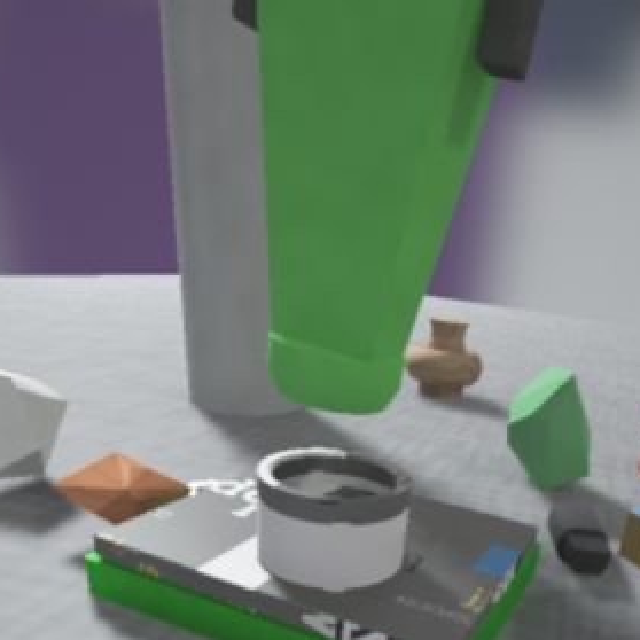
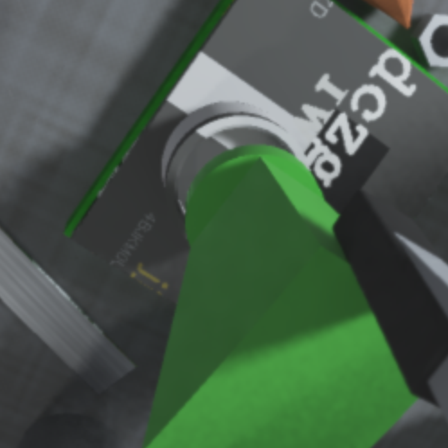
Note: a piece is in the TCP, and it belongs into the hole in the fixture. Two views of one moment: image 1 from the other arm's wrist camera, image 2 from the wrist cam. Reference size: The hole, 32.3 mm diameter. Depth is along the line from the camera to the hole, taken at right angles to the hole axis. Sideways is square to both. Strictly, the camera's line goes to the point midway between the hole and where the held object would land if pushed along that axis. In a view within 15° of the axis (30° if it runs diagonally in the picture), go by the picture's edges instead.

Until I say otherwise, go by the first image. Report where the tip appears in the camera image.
[331, 396]

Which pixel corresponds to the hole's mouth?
[335, 472]

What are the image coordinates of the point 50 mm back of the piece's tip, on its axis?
[366, 157]

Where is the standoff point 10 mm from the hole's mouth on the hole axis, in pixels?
[338, 434]

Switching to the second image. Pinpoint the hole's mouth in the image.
[239, 188]

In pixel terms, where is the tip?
[251, 202]

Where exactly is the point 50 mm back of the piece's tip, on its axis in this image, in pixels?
[278, 304]

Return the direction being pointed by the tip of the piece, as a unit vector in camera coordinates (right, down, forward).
[0.00, -0.29, 0.96]

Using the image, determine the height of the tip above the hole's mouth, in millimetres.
19.3 mm

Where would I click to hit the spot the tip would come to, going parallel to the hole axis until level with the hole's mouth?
[239, 180]

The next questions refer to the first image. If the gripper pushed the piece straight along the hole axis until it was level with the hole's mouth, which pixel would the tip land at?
[327, 472]

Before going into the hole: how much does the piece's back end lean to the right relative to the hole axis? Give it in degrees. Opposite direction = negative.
+5

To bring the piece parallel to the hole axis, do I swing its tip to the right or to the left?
Right

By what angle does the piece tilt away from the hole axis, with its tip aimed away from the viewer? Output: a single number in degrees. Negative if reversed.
+3

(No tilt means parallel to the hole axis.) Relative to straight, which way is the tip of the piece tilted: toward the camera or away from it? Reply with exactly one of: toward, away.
away
